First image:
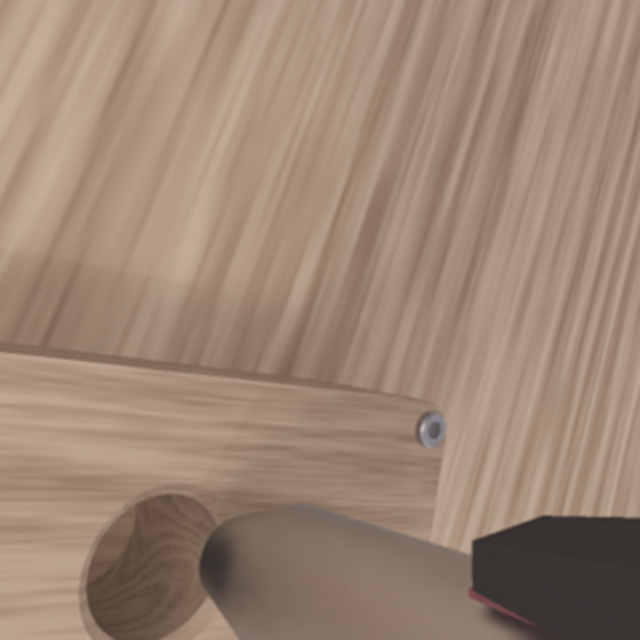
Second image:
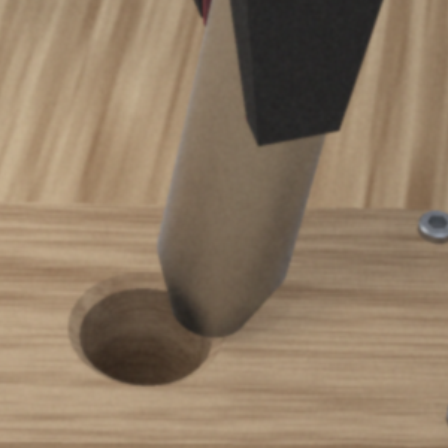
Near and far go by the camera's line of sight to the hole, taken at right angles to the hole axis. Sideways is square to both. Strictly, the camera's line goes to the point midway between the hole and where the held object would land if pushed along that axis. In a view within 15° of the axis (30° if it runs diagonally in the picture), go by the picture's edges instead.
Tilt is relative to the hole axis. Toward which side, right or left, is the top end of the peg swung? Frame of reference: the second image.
right

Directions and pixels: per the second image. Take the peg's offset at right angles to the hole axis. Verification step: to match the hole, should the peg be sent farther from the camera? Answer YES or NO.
NO

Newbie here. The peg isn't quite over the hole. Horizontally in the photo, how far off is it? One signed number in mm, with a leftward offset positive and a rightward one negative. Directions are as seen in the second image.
-10.3 mm
